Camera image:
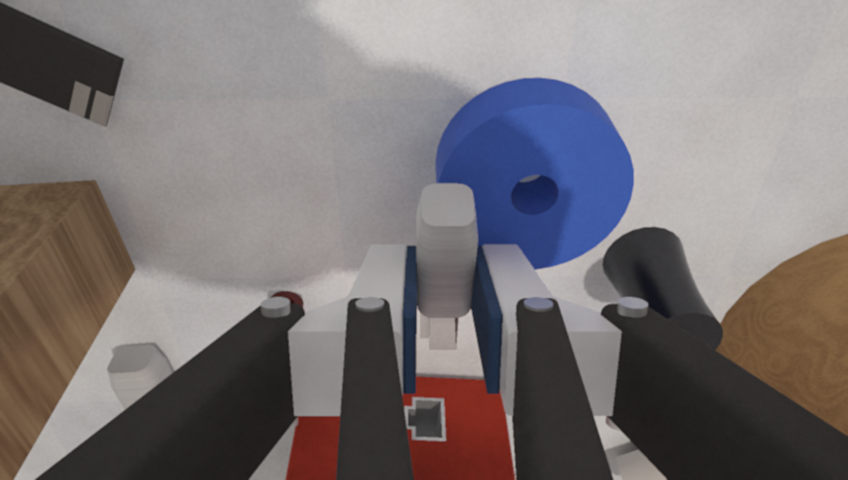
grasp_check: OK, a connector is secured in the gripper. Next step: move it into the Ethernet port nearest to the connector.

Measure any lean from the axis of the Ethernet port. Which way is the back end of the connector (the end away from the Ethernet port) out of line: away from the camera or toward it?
Toward it
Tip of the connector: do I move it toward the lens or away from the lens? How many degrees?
Toward the lens, 11°
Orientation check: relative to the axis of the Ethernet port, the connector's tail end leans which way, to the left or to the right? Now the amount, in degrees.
3° left
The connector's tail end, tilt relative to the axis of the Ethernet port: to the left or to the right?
Left
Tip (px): [441, 330]
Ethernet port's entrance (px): [428, 418]
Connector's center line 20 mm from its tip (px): [444, 280]
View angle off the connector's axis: 34°
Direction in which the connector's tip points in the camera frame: [0.00, 0.68, 0.73]
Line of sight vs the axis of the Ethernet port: 37°
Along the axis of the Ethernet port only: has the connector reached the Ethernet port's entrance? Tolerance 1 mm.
No
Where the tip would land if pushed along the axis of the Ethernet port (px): [428, 418]
